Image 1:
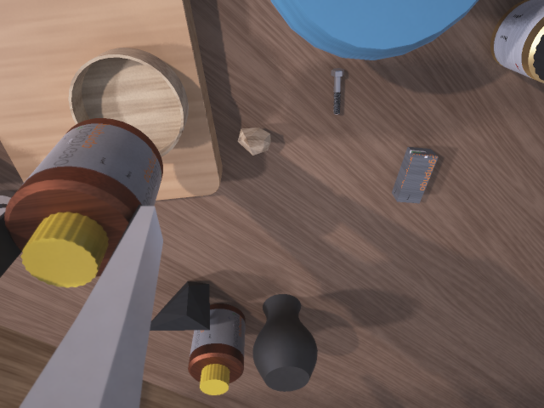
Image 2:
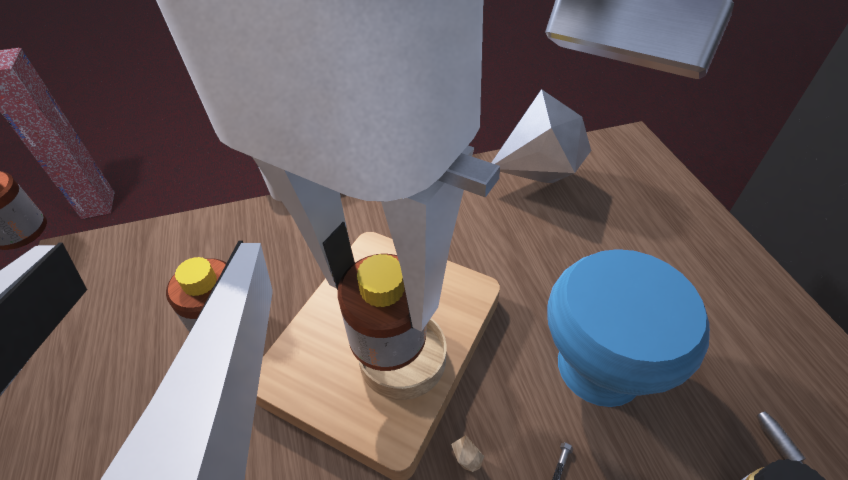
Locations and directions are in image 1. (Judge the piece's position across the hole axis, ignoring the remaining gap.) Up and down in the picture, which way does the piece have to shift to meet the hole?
Up
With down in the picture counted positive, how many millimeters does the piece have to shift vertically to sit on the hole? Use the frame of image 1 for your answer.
-11.4 mm
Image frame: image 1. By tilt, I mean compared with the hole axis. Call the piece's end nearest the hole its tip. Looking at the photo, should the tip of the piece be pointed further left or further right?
It should be pointed further right.
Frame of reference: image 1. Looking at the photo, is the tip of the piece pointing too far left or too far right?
It's pointing too far left.
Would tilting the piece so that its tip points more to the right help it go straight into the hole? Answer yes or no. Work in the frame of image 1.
yes
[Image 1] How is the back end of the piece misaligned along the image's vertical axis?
Tilted down
